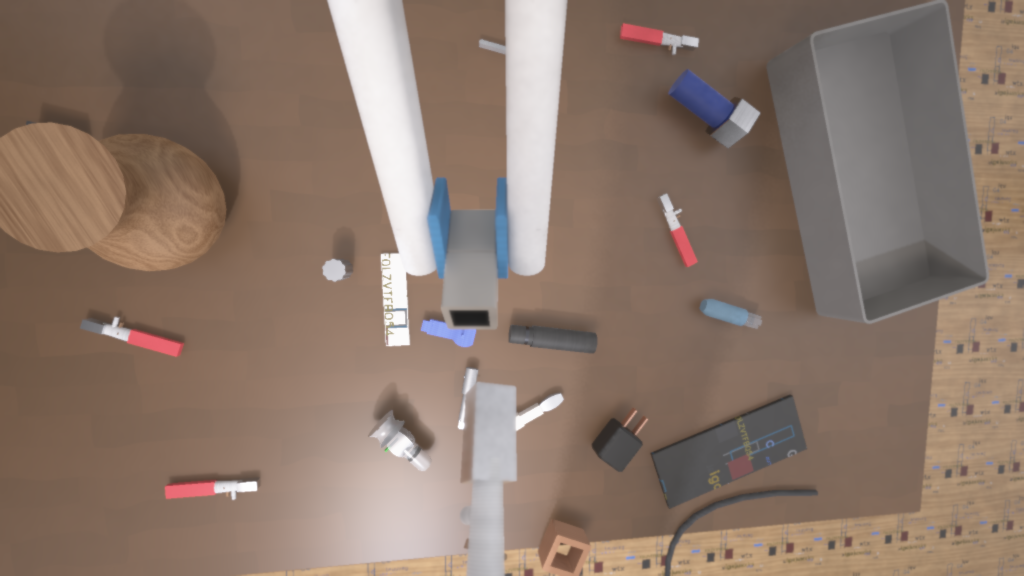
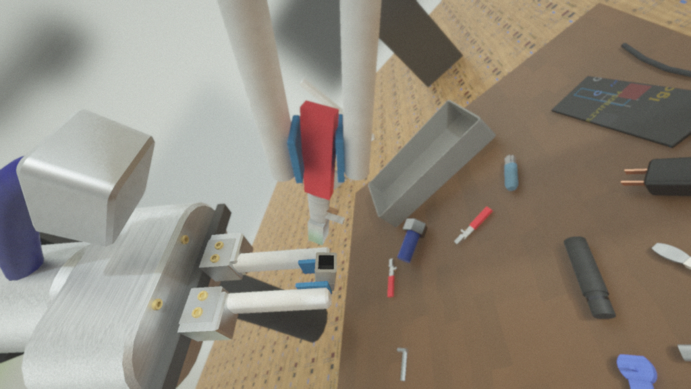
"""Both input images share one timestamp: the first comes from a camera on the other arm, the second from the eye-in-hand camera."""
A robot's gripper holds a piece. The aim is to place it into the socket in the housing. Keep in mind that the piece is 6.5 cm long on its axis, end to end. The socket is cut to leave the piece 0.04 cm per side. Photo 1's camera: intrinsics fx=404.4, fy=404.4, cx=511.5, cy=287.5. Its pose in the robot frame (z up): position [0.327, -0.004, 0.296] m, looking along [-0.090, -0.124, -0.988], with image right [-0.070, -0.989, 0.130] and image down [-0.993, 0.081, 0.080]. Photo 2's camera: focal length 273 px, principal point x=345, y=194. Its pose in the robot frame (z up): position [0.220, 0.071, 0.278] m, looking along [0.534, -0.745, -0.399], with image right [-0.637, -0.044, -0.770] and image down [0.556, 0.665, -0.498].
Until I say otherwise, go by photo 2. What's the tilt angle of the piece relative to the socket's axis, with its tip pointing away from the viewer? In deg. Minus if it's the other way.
0
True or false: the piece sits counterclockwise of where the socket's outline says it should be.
False.
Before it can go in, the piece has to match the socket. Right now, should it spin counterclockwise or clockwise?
counterclockwise
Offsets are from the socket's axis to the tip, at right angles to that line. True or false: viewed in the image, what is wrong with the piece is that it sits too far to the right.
False
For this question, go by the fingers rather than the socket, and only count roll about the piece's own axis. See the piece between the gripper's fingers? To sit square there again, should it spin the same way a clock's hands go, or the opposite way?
It should spin the opposite way to a clock's hands, by 21°.
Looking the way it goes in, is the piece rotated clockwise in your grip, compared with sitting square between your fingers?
Yes
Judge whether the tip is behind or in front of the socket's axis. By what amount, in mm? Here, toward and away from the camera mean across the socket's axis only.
Behind, 4.6 mm
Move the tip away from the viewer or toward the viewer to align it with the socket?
Toward
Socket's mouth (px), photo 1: x=470, y=318
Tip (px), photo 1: x=490, y=389
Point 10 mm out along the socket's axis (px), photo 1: x=467, y=367
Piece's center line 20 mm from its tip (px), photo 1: x=486, y=525
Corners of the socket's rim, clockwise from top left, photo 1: x=448, y=309, x=488, y=309, x=490, y=326, x=453, y=326
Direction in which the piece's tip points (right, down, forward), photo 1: [0.00, -0.86, 0.50]
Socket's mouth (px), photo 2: x=326, y=262
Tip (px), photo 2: x=318, y=237
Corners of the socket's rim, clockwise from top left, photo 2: x=318, y=254, x=334, y=255, x=333, y=269, x=317, y=269
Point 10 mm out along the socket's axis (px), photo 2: x=326, y=251
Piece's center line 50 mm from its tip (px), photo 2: x=319, y=152
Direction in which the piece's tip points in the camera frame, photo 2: [-0.08, 0.65, 0.76]
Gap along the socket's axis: 15.2 mm
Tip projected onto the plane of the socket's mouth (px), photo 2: x=318, y=253
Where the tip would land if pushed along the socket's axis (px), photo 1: x=492, y=309
